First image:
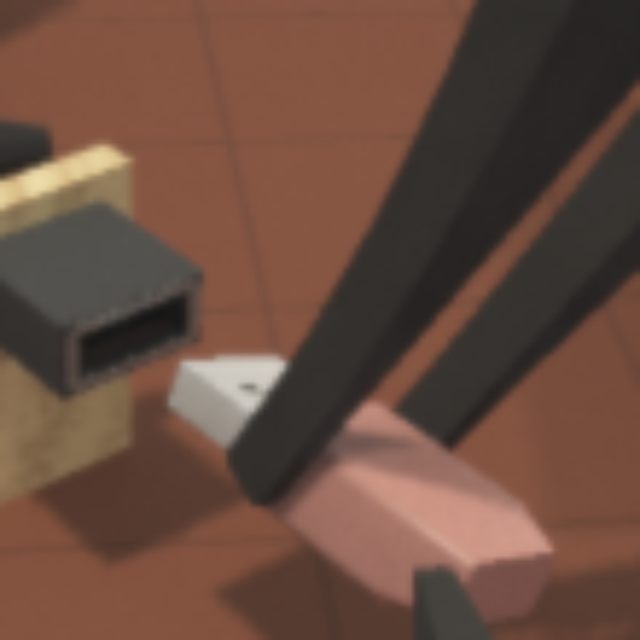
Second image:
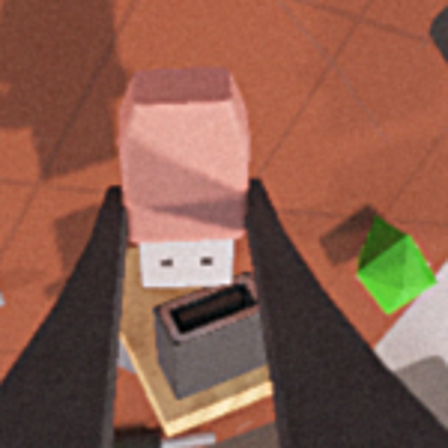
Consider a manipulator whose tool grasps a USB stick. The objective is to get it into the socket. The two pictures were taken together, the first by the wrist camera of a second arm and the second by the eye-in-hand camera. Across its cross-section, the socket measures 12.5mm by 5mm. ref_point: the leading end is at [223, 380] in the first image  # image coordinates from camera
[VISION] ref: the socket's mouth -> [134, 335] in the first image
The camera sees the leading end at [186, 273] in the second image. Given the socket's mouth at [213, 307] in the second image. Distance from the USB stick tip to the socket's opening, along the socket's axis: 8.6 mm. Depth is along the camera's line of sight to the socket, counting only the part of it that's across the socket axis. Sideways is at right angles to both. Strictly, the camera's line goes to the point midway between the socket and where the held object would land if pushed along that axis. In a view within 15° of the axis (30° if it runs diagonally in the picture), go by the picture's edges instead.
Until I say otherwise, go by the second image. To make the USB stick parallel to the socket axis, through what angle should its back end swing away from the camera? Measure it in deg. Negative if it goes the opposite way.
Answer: 1
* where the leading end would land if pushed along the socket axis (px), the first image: [164, 336]
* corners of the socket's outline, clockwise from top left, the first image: [76, 335], [190, 289], [189, 334], [77, 382]
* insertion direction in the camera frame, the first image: [-0.54, -0.46, 0.70]
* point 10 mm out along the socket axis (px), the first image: [203, 388]
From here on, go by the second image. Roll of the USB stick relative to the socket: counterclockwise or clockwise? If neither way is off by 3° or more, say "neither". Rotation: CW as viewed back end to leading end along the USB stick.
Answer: clockwise
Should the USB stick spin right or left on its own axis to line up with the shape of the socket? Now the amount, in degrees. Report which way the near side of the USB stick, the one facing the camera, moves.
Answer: right, 22°
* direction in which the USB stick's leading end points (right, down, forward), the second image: [0.09, 0.75, 0.65]
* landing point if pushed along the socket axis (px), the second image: [187, 308]
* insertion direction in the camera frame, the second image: [0.10, 0.77, 0.64]
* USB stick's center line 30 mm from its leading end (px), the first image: [460, 556]
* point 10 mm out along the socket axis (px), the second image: [213, 266]
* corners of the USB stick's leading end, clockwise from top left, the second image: [142, 262], [228, 258], [231, 284], [142, 288]
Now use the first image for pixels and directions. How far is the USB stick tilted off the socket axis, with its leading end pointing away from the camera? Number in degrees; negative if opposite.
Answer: 1
